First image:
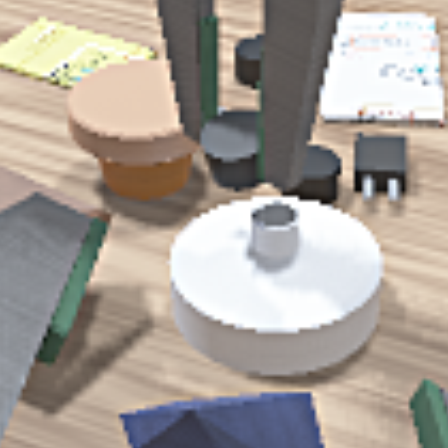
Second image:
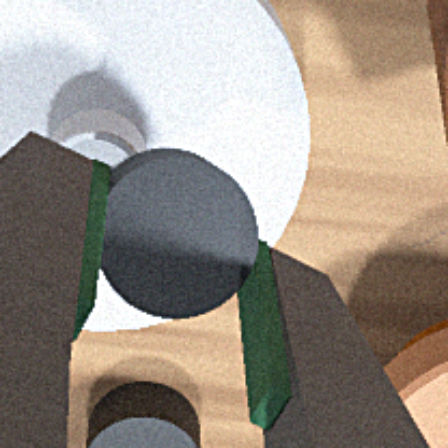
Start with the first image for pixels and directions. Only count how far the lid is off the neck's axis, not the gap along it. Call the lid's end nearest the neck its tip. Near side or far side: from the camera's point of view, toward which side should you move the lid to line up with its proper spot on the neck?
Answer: Near side
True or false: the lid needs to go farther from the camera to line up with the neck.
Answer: False
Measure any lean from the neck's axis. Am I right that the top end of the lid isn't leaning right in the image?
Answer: Yes
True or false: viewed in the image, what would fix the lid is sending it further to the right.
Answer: True
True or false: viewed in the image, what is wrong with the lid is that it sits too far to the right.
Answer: False
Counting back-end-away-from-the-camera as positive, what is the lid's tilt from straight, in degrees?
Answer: -11 degrees
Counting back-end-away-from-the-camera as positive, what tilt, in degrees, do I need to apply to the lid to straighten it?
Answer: 11 degrees
